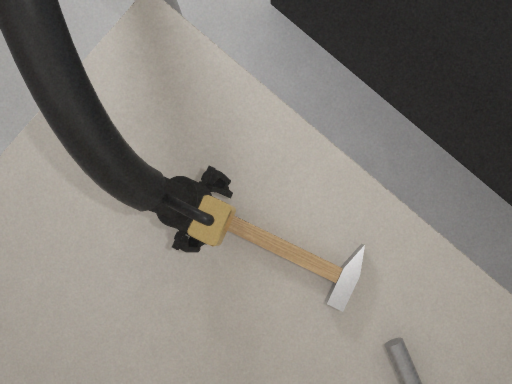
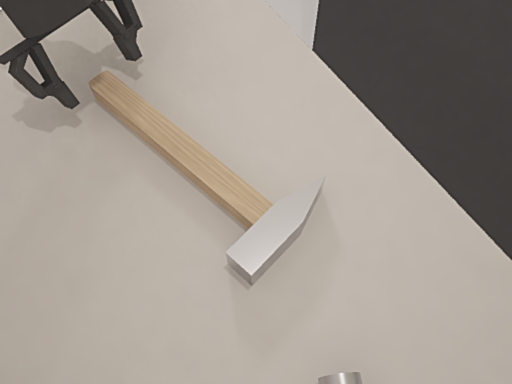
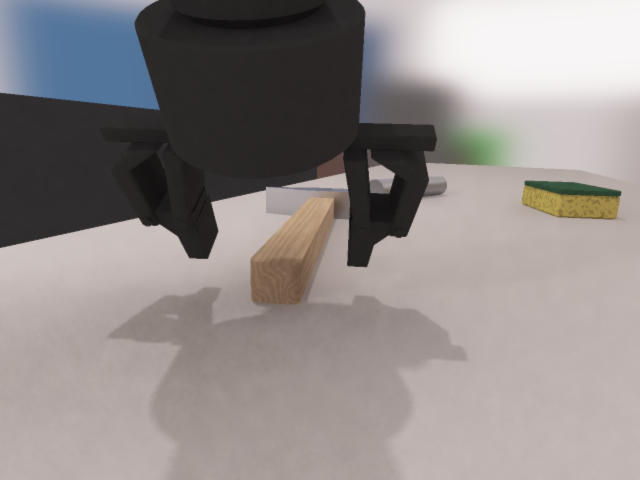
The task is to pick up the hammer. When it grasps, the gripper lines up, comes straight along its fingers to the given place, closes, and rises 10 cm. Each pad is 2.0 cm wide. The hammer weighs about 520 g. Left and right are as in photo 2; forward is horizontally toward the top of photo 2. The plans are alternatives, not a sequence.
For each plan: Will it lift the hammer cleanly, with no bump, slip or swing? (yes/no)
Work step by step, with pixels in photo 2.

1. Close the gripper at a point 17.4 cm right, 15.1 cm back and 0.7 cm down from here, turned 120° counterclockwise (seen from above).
Open fingertips: (254, 224) and (336, 239)
Their height above the table: 1.7 cm
Way in: a finger hits the hammer at (241, 236).
Answer: no

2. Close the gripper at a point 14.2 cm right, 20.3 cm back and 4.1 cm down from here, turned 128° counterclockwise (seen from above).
Open fingertips: (215, 304) and (296, 309)
Their height above the table: -1.7 cm
Way in: a finger hits the table at (309, 332).
Answer: no
